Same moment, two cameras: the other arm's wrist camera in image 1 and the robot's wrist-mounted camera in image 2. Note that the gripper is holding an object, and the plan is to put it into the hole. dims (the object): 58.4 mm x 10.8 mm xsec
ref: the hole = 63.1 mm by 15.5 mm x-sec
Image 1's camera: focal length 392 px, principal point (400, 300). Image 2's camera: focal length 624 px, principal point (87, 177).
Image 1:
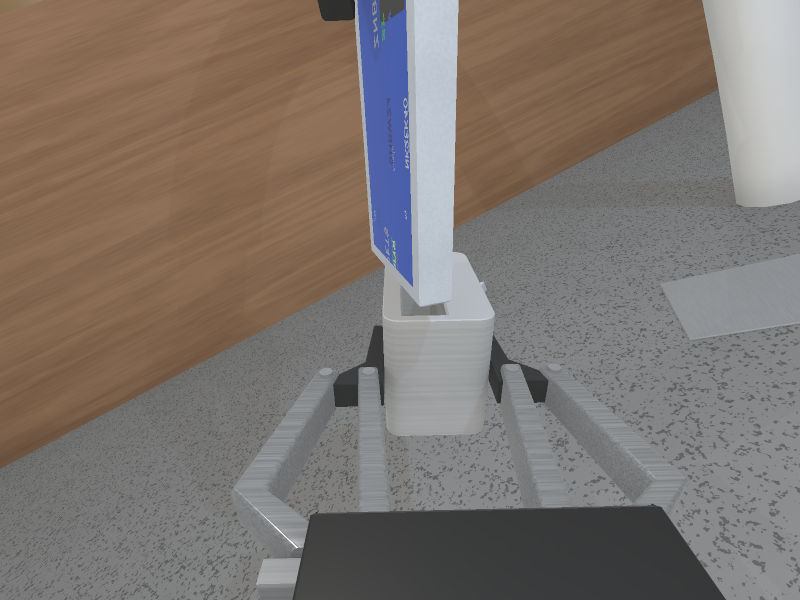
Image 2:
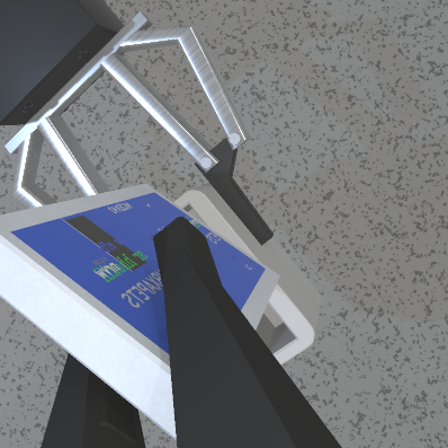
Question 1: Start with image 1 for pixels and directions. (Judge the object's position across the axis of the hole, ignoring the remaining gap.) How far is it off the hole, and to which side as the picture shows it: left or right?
6 mm to the left
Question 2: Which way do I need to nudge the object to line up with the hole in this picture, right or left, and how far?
Right, 6 mm
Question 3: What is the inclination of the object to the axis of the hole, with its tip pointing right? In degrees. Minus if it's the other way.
1
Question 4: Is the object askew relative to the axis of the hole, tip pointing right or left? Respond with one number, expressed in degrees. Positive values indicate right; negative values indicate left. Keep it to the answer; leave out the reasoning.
1
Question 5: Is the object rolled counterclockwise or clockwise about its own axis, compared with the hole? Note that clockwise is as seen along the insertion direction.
Counterclockwise
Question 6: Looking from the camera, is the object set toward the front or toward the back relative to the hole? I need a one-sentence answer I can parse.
It is set toward the front.
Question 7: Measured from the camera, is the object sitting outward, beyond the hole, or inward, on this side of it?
Inward
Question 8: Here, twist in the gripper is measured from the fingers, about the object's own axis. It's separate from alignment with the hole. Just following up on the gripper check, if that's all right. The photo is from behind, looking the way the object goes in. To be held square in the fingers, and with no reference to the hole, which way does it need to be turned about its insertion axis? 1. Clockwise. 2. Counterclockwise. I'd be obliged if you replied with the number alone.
1
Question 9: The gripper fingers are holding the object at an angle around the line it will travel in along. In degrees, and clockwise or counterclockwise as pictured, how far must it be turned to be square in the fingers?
17 degrees, clockwise
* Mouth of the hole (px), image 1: (419, 280)
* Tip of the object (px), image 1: (405, 273)
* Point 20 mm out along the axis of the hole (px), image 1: (420, 234)
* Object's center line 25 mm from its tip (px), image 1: (402, 206)
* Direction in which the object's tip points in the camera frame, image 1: [0.04, 0.90, 0.44]
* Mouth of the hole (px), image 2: (224, 281)
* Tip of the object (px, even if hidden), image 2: (203, 239)
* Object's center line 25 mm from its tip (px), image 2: (187, 250)
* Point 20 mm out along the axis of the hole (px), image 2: (214, 294)
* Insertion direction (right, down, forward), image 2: [0.39, -0.07, 0.92]
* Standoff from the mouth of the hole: 10 mm
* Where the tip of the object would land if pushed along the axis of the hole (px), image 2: (208, 235)
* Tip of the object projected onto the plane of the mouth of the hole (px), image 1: (405, 297)
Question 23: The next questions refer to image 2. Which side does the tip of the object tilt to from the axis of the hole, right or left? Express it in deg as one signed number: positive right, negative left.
-1
